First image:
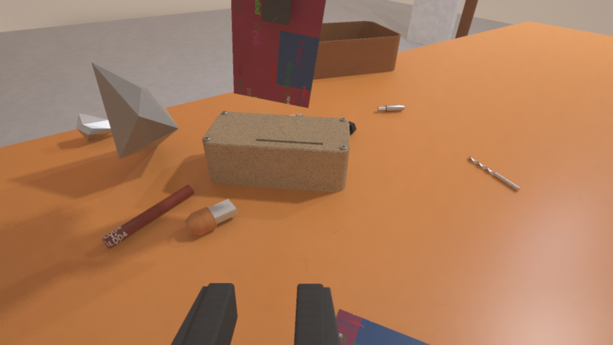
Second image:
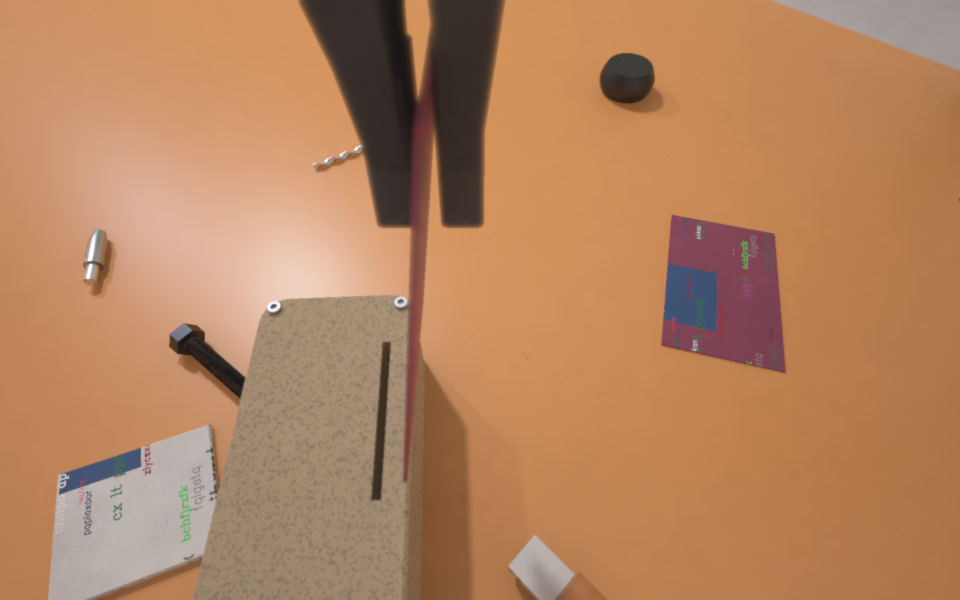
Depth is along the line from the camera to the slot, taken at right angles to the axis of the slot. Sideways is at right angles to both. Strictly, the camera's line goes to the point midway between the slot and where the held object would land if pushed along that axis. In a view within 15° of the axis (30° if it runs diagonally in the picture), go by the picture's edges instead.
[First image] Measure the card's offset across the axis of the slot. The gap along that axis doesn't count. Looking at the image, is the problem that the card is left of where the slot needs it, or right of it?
It's left of it.

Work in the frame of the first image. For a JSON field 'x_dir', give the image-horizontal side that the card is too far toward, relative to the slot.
left

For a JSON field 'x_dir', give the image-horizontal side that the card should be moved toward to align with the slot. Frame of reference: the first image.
right

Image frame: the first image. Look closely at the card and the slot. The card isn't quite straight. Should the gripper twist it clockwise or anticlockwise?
anticlockwise

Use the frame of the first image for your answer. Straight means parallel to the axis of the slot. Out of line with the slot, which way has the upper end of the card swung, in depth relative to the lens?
Toward the lens

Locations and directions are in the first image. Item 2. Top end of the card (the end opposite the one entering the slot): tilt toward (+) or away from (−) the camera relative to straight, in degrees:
8.5°

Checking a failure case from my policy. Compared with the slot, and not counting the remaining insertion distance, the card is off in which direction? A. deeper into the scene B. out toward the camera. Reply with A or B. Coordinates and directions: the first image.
B

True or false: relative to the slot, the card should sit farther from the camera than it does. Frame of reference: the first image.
True

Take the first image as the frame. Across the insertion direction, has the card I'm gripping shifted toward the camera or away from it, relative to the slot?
It has shifted toward the camera.

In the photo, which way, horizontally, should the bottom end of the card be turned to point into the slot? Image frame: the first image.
Right

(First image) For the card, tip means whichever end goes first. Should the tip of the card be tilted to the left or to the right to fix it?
The tip should be tilted to the right.
